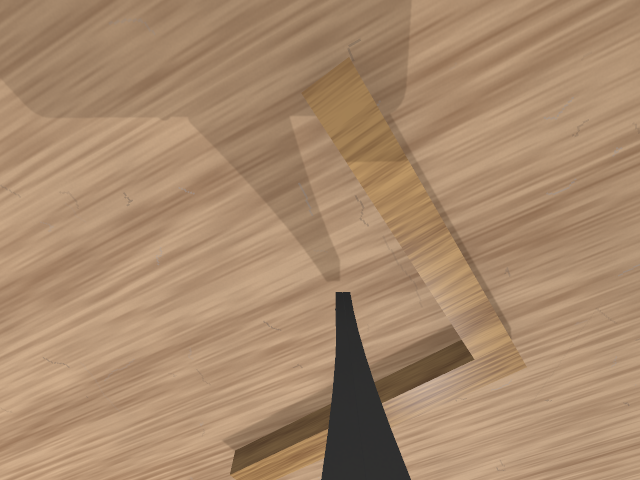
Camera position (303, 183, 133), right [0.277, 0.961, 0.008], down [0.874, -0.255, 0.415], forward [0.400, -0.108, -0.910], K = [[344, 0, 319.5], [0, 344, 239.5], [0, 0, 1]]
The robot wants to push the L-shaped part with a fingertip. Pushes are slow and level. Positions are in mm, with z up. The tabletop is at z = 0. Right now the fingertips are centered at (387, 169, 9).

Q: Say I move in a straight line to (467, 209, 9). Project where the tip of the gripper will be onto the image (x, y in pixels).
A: (457, 407)

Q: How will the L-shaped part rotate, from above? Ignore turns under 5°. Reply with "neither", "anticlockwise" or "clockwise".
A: neither

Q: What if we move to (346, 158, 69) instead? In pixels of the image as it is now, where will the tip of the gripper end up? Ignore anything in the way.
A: (265, 315)
